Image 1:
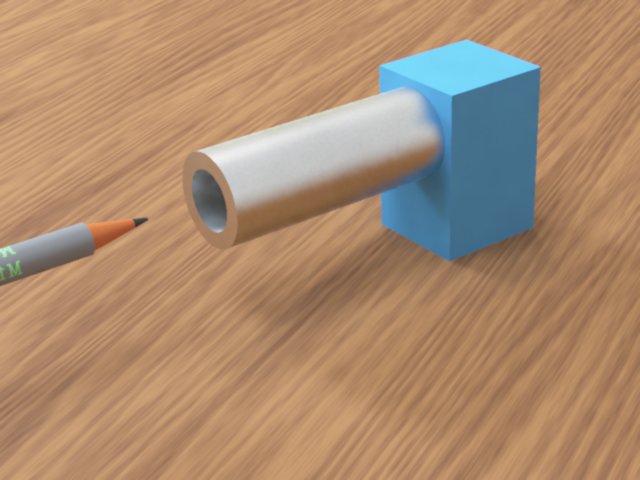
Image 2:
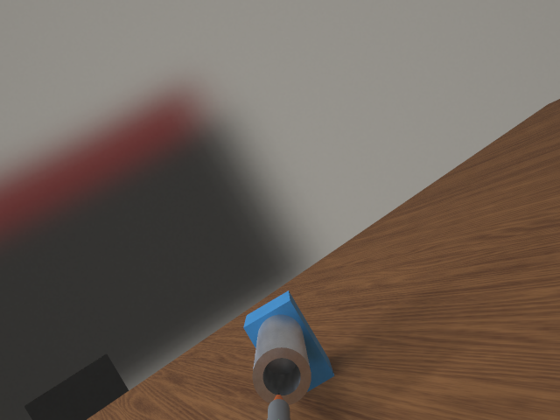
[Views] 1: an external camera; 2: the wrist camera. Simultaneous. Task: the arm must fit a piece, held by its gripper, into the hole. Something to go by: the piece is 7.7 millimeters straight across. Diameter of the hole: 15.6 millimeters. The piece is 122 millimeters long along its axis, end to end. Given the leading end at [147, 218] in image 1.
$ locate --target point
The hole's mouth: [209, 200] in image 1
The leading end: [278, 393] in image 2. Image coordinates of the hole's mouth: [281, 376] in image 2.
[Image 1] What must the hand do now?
It's lined up and straight, so push it straight in.
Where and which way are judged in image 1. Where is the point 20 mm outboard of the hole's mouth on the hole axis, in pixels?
[135, 225]
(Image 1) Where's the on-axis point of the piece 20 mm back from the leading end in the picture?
[69, 244]
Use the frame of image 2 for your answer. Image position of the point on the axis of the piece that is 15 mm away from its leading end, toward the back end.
[278, 409]
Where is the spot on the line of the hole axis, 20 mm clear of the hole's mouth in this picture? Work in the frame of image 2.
[282, 394]
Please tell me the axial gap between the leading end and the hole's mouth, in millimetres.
15.8
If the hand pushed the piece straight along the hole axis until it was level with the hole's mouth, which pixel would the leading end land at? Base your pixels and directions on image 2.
[278, 379]
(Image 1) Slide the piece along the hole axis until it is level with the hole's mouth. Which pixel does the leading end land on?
[205, 199]
